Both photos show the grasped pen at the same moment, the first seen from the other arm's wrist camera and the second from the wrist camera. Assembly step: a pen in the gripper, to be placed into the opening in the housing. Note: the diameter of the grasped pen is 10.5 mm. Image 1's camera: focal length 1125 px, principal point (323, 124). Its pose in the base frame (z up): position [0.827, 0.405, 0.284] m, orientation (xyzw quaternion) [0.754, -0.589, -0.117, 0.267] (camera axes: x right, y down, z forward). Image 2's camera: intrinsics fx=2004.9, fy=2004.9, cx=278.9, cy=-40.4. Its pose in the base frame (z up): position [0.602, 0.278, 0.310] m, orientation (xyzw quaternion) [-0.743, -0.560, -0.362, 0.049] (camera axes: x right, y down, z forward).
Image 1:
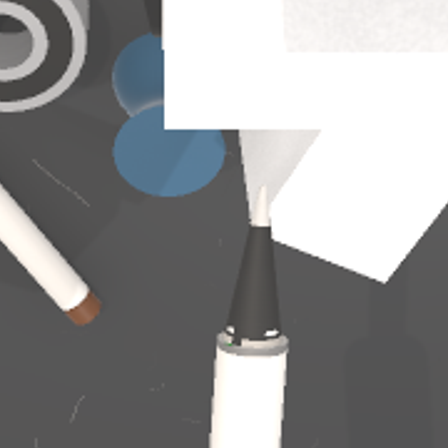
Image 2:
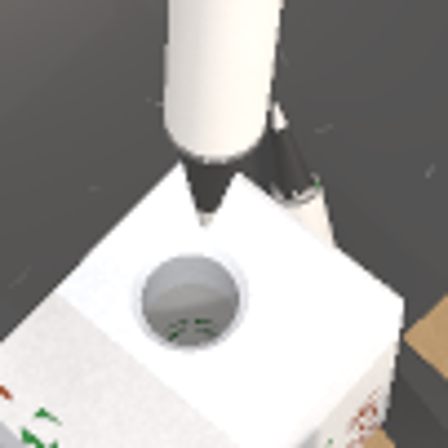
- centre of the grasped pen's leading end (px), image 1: (263, 185)
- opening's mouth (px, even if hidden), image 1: (291, 114)
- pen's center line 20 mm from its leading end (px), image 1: (254, 317)
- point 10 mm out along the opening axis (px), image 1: (291, 182)
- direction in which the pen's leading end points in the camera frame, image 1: [0.08, -0.99, -0.10]
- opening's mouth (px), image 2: (189, 295)
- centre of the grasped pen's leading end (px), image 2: (205, 225)
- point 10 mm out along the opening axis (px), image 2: (187, 259)
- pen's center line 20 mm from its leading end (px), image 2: (213, 134)
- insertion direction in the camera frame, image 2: [-0.01, 0.54, 0.84]
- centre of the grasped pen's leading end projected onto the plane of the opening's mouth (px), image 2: (206, 264)
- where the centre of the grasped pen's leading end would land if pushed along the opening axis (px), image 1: (263, 113)
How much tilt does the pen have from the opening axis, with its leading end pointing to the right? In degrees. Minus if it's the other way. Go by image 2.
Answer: -4
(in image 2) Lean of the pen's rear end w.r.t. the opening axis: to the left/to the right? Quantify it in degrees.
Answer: right, 4°
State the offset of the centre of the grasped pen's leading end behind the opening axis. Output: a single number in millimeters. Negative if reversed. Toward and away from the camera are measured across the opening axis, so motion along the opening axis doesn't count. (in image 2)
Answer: 4
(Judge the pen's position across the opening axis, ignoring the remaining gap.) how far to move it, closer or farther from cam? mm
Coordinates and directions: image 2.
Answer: closer, 4 mm
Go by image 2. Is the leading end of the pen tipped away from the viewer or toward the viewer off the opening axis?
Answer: toward
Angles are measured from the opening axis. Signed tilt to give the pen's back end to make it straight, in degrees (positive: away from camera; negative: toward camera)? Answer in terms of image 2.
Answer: -3°
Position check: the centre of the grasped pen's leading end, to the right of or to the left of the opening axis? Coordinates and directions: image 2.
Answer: right
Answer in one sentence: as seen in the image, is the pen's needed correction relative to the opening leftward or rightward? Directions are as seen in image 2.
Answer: Its needed correction is leftward.
